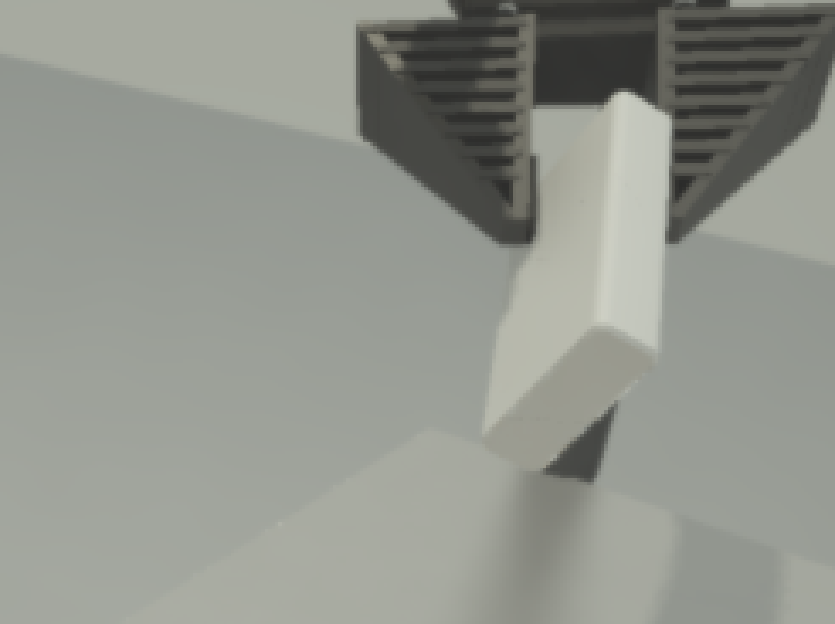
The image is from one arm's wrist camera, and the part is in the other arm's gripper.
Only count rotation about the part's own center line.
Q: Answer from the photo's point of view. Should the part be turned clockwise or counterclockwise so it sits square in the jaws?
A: Counterclockwise
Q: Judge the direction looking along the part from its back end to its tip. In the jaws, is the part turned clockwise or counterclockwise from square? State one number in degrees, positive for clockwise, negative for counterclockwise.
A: -31
